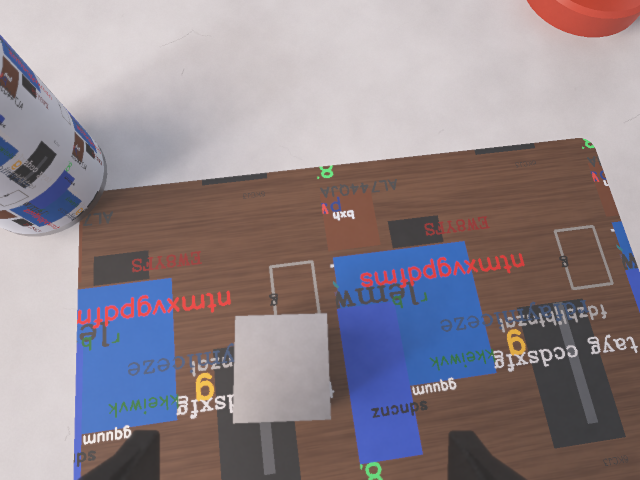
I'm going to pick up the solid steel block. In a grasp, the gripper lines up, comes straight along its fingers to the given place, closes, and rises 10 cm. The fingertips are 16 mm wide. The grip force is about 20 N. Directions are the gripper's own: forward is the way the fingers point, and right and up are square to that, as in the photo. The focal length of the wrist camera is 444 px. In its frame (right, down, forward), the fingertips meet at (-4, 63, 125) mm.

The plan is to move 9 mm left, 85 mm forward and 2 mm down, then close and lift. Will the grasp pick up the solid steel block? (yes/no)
yes

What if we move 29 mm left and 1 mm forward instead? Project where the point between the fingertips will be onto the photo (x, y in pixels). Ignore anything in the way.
(202, 460)

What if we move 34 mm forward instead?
(306, 410)

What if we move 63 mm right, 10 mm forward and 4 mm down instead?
(509, 457)
